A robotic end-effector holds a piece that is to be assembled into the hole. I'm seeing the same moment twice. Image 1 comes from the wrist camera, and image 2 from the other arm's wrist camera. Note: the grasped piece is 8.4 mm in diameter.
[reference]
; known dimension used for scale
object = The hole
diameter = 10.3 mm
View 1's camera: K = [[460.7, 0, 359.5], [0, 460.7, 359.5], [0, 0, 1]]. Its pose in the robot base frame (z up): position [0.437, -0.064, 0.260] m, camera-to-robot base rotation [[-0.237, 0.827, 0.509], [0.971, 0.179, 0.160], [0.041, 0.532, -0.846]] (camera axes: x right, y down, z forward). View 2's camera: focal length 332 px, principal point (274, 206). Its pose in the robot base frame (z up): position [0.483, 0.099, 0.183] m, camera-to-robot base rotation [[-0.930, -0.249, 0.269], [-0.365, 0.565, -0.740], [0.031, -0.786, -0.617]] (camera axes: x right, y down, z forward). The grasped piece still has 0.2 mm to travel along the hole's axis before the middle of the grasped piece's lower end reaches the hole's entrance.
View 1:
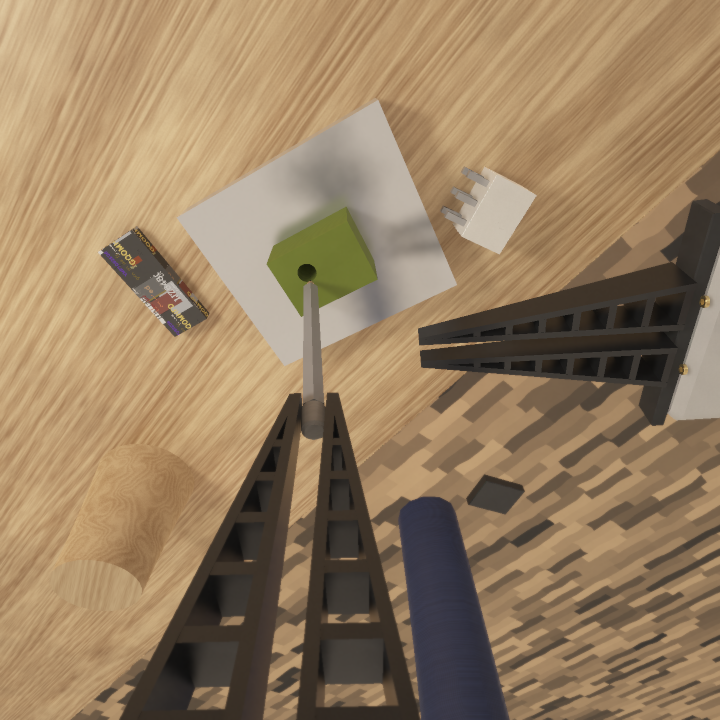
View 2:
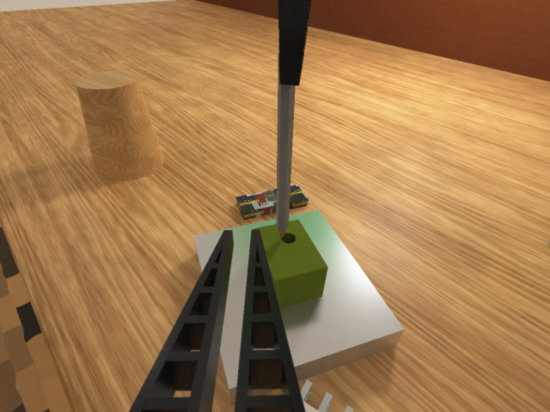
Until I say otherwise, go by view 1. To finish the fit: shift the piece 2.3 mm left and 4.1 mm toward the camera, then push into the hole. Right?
Not yet. Tilt the piece's tail end 3.5° left, pivoting on its leading end. Then make that move, and slide it straight in.
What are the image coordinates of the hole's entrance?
(307, 272)
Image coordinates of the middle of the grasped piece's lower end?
(310, 280)
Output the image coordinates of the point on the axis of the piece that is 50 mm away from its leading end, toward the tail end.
(311, 325)
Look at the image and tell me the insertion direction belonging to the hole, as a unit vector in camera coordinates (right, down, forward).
[-0.04, -0.53, 0.85]
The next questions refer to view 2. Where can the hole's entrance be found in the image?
(288, 238)
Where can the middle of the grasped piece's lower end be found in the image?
(281, 238)
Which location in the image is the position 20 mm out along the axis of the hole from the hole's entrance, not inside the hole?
(290, 215)
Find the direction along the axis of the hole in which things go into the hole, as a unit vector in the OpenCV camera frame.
[-0.03, 0.79, 0.62]
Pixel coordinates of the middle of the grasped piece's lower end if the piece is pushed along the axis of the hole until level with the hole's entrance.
(281, 238)
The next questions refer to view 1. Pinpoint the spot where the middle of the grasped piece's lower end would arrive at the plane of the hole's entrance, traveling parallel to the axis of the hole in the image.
(310, 280)
